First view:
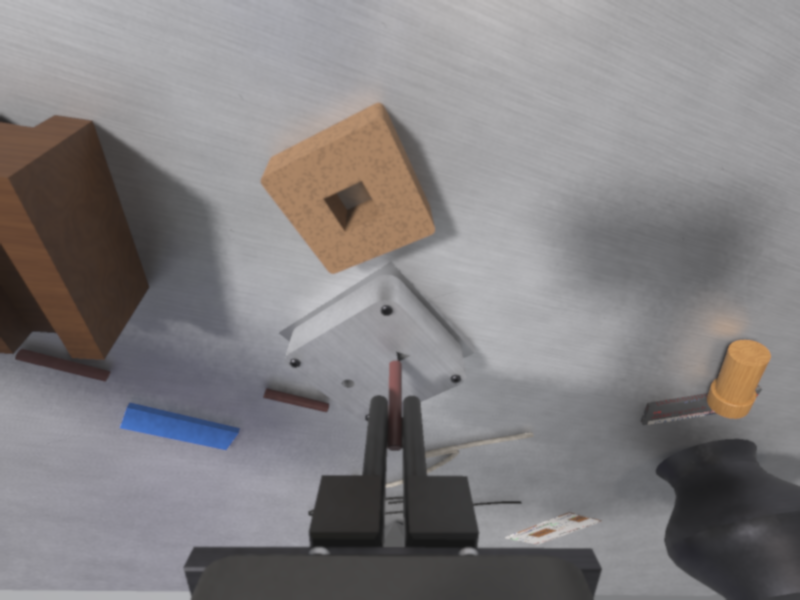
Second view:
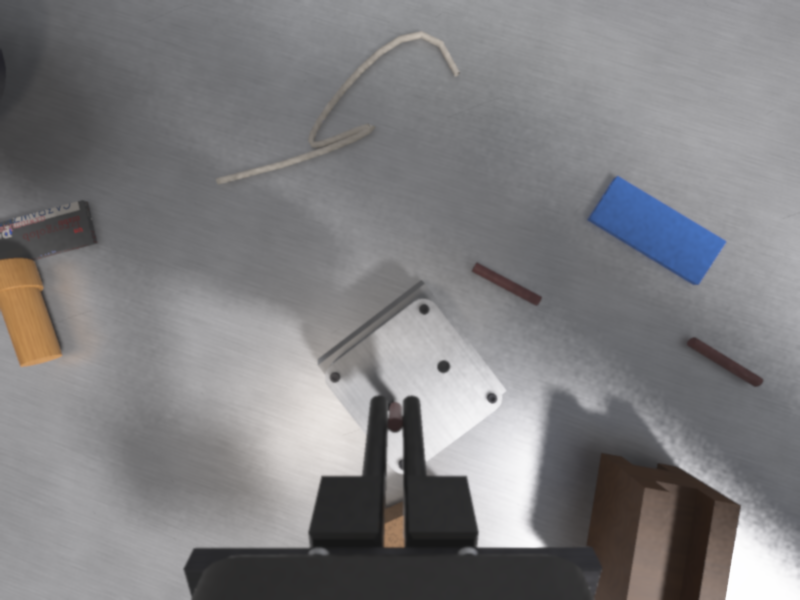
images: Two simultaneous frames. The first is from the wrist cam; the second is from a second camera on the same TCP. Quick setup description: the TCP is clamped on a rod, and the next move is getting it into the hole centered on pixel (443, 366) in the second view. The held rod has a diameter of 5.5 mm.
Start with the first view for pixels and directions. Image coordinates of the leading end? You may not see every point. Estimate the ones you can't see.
x=395, y=363
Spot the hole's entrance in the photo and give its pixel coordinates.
x=348, y=383
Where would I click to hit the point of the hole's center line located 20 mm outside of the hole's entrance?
x=343, y=421
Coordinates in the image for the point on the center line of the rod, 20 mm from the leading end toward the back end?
x=395, y=406
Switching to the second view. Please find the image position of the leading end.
x=395, y=408
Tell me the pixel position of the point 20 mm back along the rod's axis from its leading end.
x=395, y=416
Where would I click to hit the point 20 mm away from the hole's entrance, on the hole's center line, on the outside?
x=449, y=377
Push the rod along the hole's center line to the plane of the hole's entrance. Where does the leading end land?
x=395, y=405
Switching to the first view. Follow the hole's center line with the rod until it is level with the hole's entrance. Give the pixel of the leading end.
x=395, y=357
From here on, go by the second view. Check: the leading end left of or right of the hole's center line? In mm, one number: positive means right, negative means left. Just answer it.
-25.1
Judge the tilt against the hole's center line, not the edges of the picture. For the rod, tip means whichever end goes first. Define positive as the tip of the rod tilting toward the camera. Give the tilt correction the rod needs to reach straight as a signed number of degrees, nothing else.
9
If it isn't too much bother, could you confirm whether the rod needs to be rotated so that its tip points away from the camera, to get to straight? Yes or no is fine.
No
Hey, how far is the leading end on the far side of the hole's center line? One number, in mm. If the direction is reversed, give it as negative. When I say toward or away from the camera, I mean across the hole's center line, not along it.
13.4
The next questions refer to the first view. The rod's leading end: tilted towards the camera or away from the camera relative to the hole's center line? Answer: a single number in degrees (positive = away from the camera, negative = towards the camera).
-9
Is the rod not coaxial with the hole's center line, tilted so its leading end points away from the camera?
no
